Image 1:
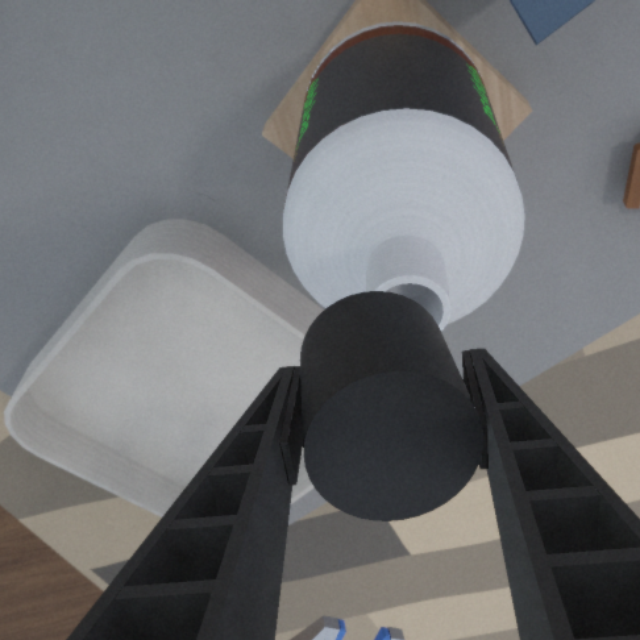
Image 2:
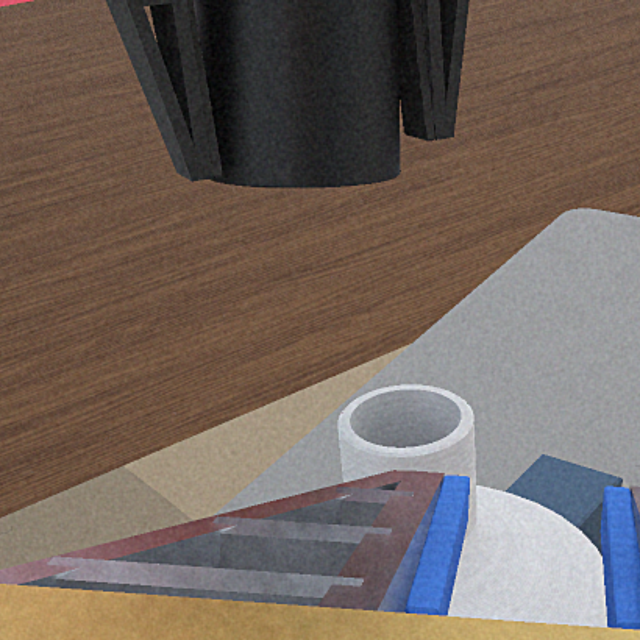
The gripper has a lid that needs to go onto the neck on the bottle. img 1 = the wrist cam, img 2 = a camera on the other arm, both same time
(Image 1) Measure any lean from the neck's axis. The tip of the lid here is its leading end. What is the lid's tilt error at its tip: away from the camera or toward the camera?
The tip is off by 12° away from the camera.
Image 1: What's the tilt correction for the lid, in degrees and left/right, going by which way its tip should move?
7° right
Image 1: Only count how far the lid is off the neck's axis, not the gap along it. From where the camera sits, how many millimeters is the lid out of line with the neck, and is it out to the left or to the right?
7 mm, to the left
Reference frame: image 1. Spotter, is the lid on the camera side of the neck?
Yes
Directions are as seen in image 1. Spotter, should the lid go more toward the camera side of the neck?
No
